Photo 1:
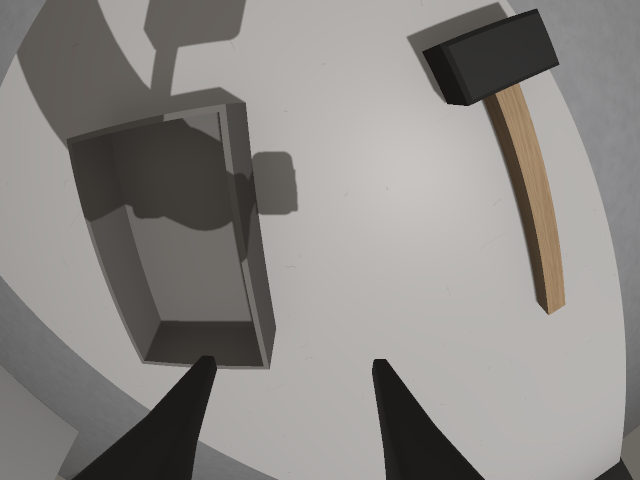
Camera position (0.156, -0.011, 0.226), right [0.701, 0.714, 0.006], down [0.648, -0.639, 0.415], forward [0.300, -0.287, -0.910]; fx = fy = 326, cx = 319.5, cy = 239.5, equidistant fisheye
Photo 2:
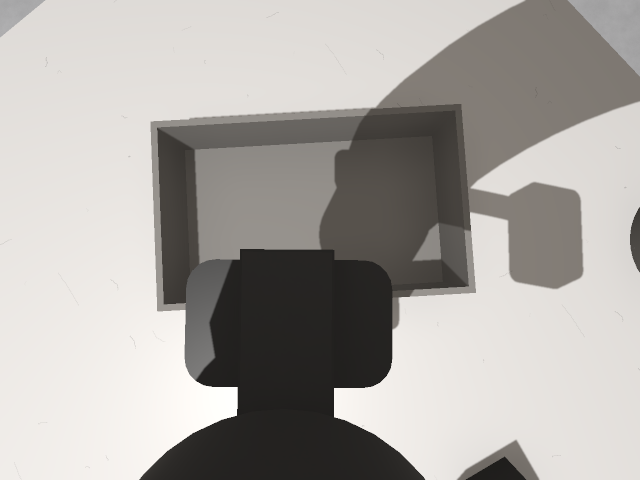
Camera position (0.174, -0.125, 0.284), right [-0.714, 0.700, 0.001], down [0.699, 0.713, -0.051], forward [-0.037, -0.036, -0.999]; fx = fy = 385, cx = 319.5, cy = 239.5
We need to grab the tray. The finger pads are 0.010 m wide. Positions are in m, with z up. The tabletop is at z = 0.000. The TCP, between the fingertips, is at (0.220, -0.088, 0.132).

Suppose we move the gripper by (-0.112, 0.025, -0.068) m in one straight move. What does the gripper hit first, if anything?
Nothing

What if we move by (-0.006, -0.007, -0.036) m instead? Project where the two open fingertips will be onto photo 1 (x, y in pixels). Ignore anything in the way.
(215, 313) and (344, 316)

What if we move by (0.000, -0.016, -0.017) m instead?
(206, 352) and (342, 357)
